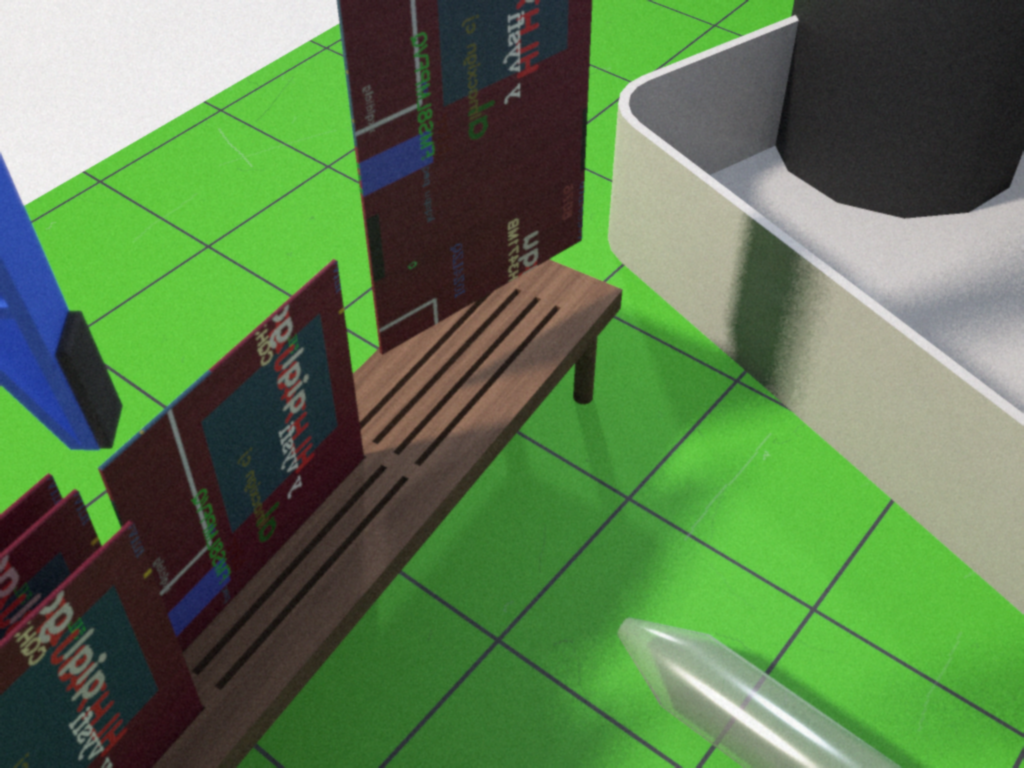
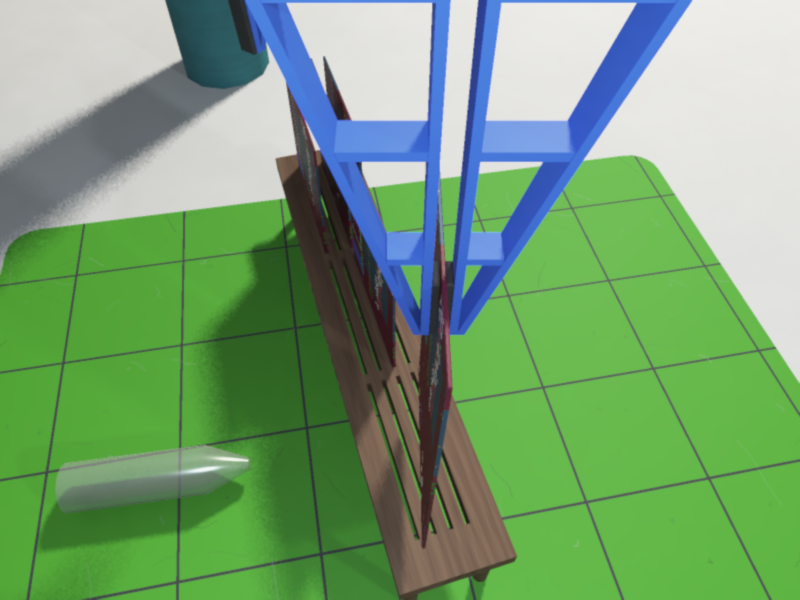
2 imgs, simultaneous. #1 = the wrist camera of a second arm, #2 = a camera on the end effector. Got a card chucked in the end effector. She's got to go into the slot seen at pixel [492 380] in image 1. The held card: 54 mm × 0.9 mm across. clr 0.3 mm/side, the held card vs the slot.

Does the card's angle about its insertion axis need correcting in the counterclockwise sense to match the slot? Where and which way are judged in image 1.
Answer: Yes.
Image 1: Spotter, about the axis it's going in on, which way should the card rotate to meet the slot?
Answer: Counterclockwise
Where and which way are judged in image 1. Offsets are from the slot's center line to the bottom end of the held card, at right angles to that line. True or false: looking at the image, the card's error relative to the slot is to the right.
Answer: False
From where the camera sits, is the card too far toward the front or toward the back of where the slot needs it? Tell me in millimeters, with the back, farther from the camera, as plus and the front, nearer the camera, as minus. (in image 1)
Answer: +11 mm
